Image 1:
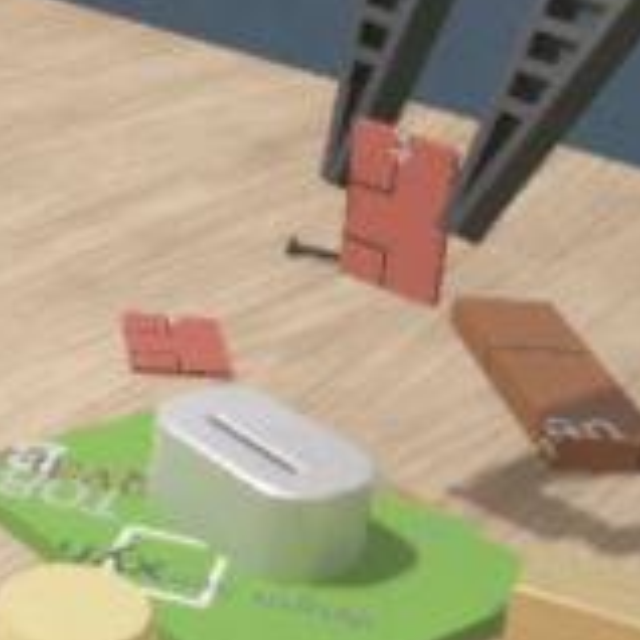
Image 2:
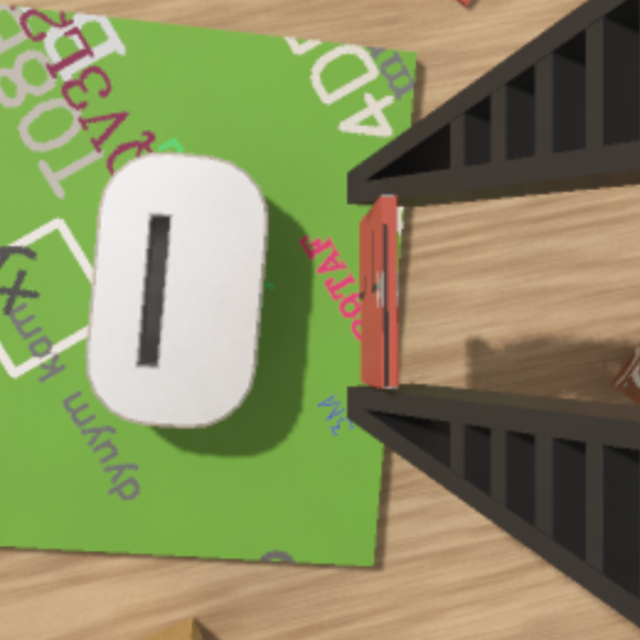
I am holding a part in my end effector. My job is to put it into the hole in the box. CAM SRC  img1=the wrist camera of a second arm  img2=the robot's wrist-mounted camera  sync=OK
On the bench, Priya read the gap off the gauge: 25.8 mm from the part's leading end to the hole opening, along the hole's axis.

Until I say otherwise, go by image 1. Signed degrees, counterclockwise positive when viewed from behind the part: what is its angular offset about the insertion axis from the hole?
+5

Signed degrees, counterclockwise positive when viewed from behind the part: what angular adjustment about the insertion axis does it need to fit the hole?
-5

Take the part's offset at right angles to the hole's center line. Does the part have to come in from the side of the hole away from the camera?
Yes

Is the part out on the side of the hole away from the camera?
Yes

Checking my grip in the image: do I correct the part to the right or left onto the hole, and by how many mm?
Left, 20.8 mm

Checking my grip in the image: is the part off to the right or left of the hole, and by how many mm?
Right, 20.8 mm

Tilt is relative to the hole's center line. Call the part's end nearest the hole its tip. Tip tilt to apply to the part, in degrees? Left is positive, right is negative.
+3°

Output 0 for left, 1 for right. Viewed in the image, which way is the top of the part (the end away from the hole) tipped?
0

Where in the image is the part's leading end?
(387, 289)

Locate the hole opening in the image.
(252, 442)

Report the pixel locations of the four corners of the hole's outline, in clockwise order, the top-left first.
(203, 417), (215, 414), (303, 468), (291, 472)

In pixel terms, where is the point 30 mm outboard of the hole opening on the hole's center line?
(274, 298)

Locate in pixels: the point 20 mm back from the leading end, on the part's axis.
(399, 193)

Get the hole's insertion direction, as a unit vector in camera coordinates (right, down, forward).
[-0.14, 0.91, 0.39]

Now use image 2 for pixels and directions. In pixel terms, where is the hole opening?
(154, 290)

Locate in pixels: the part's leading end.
(366, 301)

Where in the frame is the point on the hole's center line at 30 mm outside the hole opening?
(142, 290)

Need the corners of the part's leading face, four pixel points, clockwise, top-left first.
(359, 221), (373, 221), (374, 382), (360, 382)

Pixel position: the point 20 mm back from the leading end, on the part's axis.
(380, 296)

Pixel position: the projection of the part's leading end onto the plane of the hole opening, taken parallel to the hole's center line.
(350, 301)

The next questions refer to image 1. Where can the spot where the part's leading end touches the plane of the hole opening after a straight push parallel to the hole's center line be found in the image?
(365, 405)
